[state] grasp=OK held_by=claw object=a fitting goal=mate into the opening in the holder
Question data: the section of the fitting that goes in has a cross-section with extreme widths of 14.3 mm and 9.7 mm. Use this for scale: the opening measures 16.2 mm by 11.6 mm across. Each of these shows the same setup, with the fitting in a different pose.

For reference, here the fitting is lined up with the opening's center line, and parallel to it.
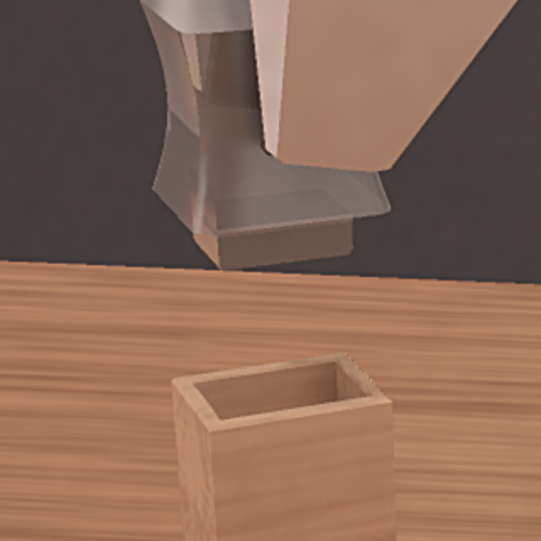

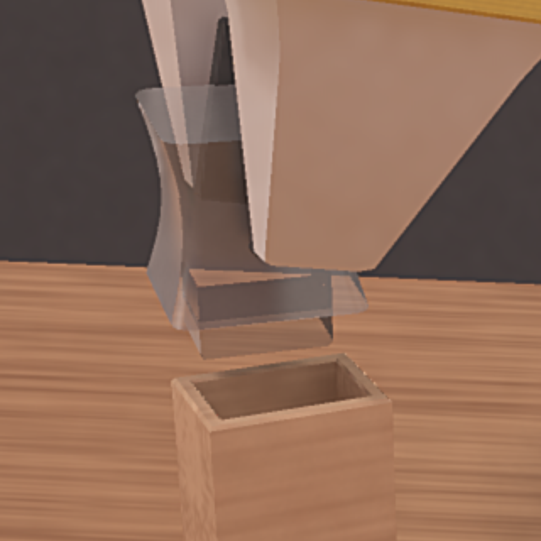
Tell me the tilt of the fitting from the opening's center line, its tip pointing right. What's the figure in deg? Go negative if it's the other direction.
-1
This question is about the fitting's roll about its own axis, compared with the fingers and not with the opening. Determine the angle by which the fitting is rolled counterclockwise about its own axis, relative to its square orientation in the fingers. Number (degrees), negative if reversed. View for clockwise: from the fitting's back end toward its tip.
-4
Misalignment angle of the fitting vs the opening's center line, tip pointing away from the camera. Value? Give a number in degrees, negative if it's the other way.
3
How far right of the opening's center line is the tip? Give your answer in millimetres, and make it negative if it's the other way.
-2.1
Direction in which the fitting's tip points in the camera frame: [-0.05, 0.90, 0.43]
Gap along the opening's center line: 4.3 mm

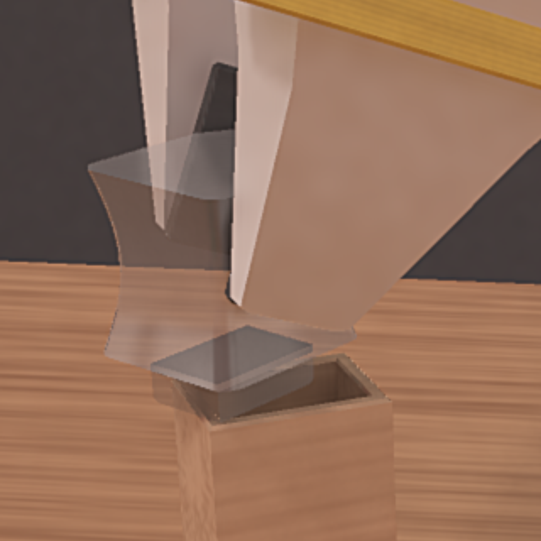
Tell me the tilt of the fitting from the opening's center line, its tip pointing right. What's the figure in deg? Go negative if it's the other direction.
0
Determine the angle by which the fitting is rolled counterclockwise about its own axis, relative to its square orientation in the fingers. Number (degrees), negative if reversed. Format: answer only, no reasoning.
30
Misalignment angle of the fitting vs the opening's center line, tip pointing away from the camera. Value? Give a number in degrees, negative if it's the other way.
0
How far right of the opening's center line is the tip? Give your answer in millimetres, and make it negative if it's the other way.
-4.9
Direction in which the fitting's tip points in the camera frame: [-0.03, 0.92, 0.39]
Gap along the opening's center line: 0.2 mm

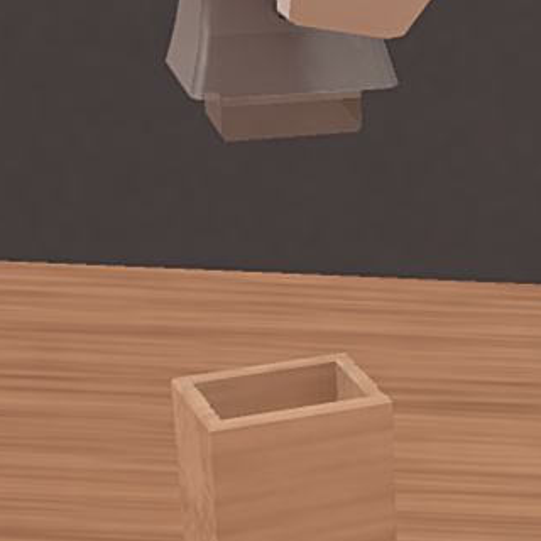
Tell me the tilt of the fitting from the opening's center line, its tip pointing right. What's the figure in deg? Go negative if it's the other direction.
0
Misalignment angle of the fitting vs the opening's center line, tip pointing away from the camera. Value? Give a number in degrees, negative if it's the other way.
0
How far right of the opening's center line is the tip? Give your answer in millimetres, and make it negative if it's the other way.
1.7
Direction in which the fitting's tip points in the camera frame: [-0.03, 0.92, 0.39]
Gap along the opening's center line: 29.1 mm

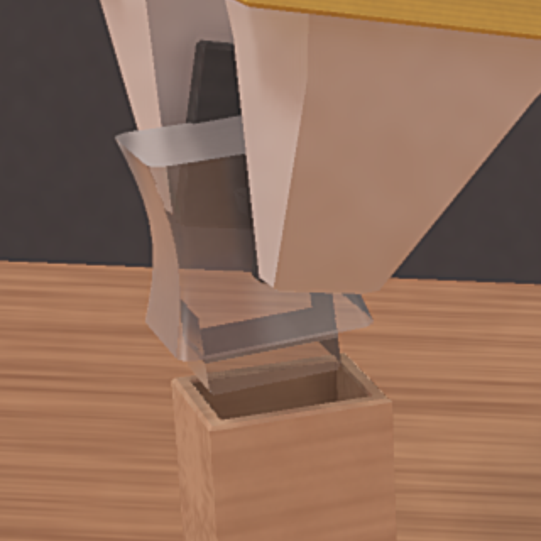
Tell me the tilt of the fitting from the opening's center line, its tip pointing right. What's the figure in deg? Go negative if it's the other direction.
5
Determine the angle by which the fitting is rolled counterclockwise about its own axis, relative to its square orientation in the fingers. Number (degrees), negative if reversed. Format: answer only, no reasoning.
-8
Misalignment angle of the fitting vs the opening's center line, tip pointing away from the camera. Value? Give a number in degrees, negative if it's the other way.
-4
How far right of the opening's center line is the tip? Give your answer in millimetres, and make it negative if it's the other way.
-1.6
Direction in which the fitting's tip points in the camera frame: [0.06, 0.94, 0.35]
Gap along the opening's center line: 2.5 mm

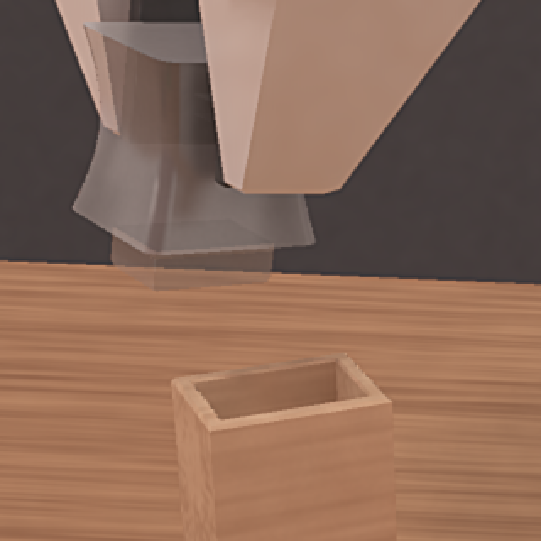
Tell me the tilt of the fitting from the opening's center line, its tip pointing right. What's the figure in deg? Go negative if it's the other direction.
-8
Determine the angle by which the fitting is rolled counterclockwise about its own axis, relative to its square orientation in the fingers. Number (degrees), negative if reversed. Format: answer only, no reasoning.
0
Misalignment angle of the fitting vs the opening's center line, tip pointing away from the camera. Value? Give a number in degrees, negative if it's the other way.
-2
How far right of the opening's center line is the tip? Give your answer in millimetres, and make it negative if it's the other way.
-8.9
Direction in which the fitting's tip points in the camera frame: [-0.15, 0.93, 0.33]
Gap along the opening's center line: 10.0 mm

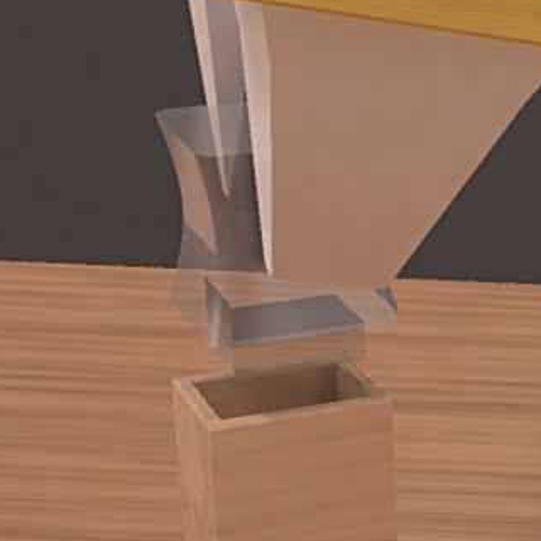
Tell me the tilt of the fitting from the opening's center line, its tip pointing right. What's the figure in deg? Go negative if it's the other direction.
0
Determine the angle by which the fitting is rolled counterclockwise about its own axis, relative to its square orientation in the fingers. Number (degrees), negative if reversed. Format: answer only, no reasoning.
7
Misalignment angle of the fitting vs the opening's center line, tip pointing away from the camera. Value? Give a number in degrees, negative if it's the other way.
0
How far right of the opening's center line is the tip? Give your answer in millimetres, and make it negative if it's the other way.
0.8
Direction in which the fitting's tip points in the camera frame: [-0.03, 0.92, 0.39]
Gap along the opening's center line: 3.7 mm

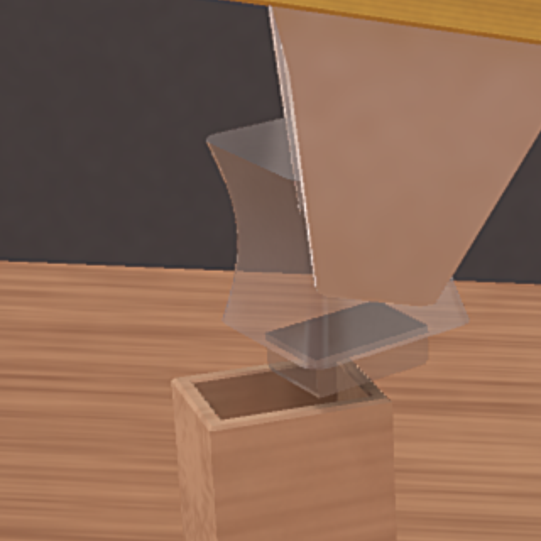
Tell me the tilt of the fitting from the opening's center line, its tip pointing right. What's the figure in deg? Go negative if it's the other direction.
1
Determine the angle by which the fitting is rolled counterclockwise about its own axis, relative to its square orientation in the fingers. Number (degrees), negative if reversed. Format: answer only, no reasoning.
29
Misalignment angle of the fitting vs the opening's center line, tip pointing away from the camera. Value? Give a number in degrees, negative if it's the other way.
2
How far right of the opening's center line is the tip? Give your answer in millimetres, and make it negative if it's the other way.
7.4
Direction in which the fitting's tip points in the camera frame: [-0.01, 0.90, 0.43]
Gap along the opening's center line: 2.3 mm
